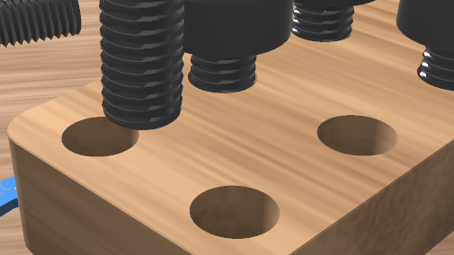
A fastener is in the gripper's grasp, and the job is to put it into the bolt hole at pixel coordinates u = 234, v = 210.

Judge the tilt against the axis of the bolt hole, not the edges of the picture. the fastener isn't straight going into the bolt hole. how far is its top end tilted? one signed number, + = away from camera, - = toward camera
-2°
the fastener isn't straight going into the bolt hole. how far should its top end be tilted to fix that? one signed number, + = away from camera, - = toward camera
+2°
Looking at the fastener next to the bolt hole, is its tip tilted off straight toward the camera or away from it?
Its tip is tilted off away from the camera.
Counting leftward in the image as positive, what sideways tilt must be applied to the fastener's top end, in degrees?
2°
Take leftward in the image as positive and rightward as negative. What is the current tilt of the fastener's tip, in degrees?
2°
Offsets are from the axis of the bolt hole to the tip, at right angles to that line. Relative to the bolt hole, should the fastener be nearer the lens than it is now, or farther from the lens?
Nearer
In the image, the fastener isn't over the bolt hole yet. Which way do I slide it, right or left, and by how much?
Right, 22 mm
